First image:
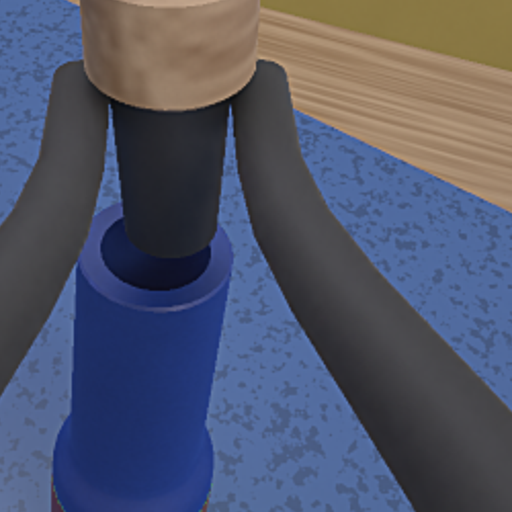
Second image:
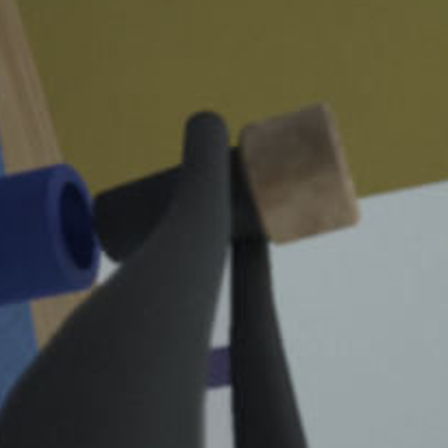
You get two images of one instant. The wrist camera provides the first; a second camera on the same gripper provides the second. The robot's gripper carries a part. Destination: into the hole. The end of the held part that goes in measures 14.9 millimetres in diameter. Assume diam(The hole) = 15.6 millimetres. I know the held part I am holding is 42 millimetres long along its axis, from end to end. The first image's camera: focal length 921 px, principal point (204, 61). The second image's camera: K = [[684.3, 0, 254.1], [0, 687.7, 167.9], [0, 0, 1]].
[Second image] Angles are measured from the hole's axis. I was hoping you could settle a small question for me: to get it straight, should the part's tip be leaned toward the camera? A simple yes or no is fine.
Yes

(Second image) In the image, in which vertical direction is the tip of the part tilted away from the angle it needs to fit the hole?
Down
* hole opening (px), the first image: (156, 248)
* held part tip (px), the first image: (171, 224)
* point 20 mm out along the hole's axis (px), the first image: (167, 137)
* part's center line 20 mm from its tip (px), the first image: (170, 108)
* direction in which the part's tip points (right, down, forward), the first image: [-0.02, 0.83, 0.56]
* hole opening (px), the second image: (77, 225)
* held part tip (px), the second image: (108, 228)
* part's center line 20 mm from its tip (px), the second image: (218, 197)
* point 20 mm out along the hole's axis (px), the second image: (190, 202)
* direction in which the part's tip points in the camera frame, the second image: [-0.95, 0.27, 0.14]
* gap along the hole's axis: 5.0 mm
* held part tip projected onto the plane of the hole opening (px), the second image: (81, 233)
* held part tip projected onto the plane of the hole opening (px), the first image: (168, 249)
